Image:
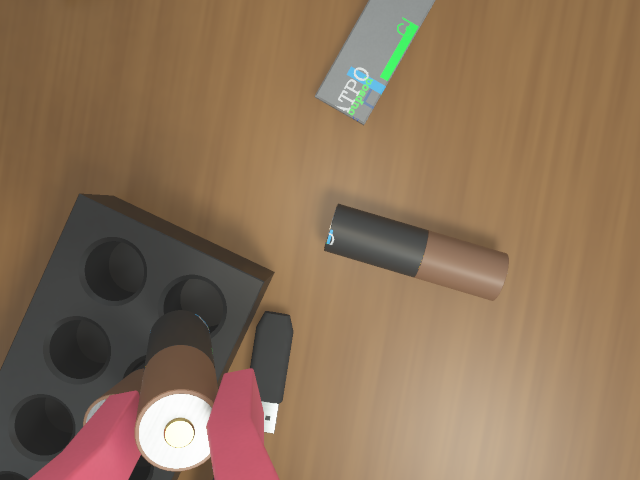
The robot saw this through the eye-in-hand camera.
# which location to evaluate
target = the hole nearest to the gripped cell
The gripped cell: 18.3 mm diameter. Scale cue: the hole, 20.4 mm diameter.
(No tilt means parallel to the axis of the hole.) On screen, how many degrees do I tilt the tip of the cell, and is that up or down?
6°, down
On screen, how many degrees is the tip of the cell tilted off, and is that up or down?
6°, up
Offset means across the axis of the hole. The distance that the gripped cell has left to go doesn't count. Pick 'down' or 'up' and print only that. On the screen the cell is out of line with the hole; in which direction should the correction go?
up
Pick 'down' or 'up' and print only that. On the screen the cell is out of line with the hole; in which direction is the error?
down
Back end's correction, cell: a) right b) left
b
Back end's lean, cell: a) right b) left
a
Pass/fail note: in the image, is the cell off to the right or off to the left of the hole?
Off to the right
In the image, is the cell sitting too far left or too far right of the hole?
Right
